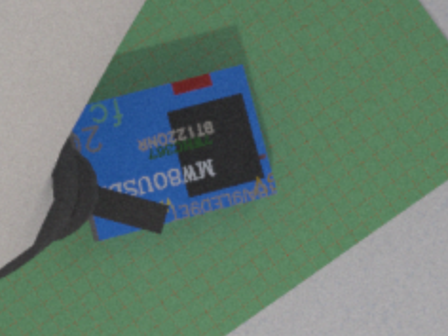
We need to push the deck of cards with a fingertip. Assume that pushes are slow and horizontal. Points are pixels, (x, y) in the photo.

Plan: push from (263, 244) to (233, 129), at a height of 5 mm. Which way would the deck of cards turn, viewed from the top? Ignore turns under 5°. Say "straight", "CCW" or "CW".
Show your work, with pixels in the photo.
In the photo, it goes mostly up.
The center of mass is at (169, 152).
The push's line passes right of the center of mass.
Pushing up, right of the center of mass, turns it counterclockwise.
Answer: CCW
